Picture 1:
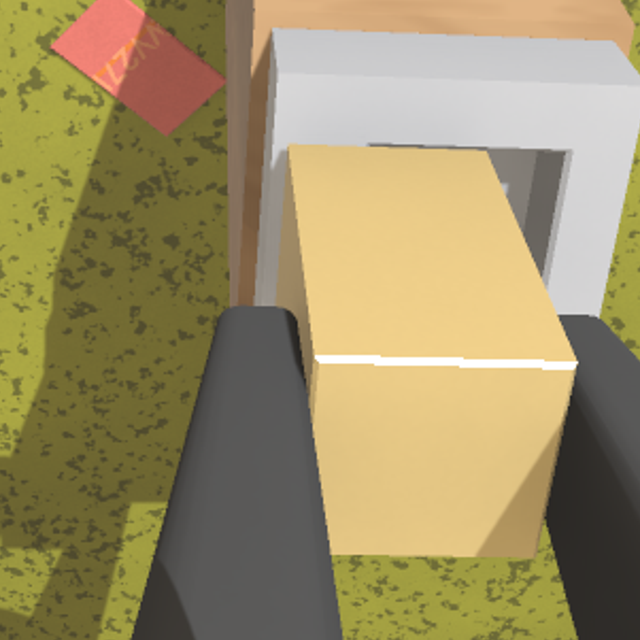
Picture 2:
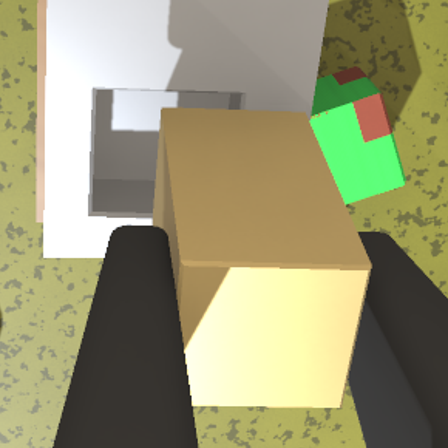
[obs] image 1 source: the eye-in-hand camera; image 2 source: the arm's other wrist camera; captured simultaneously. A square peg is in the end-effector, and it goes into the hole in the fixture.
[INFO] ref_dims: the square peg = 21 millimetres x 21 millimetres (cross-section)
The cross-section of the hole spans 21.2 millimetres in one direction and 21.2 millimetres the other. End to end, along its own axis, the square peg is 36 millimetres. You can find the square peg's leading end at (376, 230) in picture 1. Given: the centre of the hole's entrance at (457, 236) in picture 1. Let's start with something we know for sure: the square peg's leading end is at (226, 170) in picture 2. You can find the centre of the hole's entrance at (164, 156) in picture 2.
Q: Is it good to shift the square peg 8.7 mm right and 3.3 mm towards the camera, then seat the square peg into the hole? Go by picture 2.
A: No. That move goes the wrong way. Shift the square peg 8.7 mm left and 3.3 mm towards the camera. Then guide it straight in.
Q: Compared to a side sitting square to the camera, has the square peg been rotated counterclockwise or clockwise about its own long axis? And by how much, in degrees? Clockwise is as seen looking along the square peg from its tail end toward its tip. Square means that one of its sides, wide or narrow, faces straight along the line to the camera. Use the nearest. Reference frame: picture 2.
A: Clockwise, 16.9 degrees
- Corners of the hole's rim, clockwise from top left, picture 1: (371, 148), (567, 154), (536, 317), (353, 312)
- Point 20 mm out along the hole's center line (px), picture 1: (494, 346)
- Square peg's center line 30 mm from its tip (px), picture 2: (256, 302)
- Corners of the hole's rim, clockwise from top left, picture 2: (96, 91), (242, 96), (227, 217), (91, 213)
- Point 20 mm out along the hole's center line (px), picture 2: (173, 235)
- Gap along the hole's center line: 1.4 mm
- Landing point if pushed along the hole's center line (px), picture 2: (224, 165)
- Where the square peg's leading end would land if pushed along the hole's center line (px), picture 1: (375, 224)
